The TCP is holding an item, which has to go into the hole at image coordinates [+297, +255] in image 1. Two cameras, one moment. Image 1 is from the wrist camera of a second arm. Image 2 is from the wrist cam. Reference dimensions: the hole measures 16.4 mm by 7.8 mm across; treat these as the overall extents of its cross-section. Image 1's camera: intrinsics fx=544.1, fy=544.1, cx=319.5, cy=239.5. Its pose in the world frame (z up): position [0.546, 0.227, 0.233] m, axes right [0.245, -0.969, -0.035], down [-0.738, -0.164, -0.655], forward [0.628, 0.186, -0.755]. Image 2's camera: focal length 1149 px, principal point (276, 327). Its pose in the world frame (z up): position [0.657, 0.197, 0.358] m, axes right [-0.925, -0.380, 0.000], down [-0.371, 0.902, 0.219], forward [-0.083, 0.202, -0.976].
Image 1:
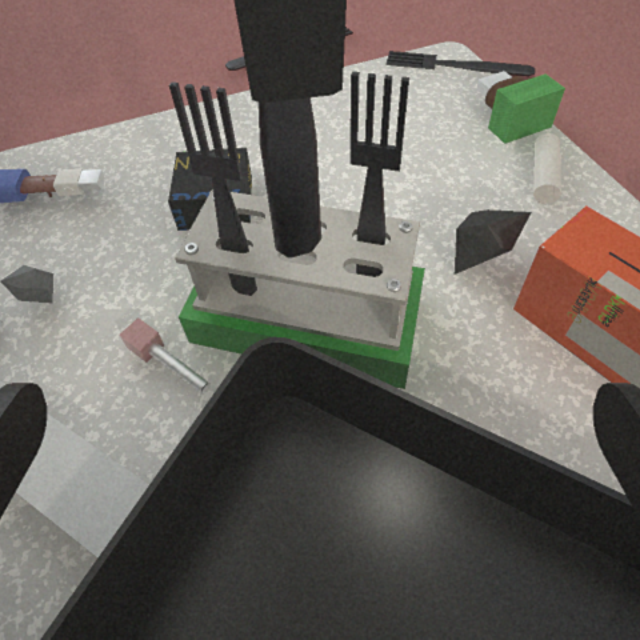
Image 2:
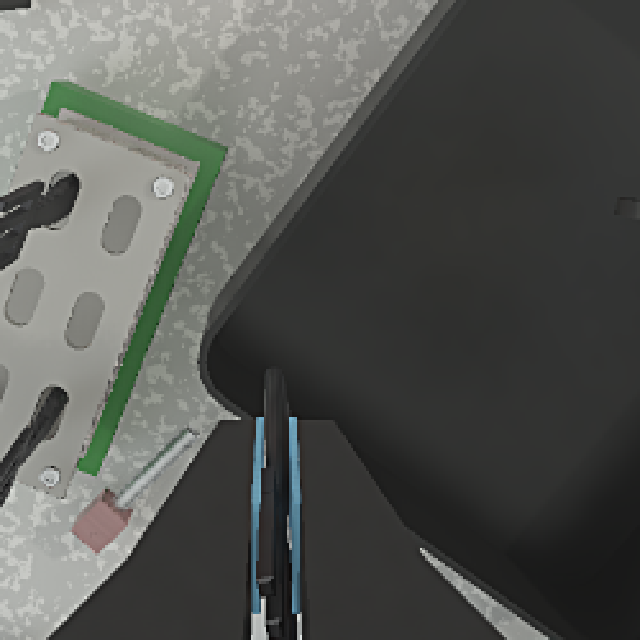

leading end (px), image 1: (299, 252)
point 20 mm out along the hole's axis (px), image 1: (293, 222)
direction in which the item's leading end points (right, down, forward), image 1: [0.03, 0.65, 0.76]
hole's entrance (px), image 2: (84, 320)
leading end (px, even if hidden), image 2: (277, 390)
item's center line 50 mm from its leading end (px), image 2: (278, 470)
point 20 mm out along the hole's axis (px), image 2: (71, 338)
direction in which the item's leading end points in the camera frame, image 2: [0.00, -0.22, 0.98]
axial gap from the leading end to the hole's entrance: 63.7 mm
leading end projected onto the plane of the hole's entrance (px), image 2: (277, 325)
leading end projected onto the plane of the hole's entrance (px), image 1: (311, 368)
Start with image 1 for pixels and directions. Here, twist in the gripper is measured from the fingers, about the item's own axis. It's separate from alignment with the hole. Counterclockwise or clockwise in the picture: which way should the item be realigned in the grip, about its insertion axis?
clockwise
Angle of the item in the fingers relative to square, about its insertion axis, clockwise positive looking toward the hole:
-10°
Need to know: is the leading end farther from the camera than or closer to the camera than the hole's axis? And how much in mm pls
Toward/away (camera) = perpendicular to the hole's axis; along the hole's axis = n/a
closer, 51.3 mm
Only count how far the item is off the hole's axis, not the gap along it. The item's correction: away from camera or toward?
Away from the camera.
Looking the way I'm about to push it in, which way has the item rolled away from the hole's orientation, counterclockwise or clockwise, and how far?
Counterclockwise, 33°.
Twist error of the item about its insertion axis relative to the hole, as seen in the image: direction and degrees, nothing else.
counterclockwise 33°
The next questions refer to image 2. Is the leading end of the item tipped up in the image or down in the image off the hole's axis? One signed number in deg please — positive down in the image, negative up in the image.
0
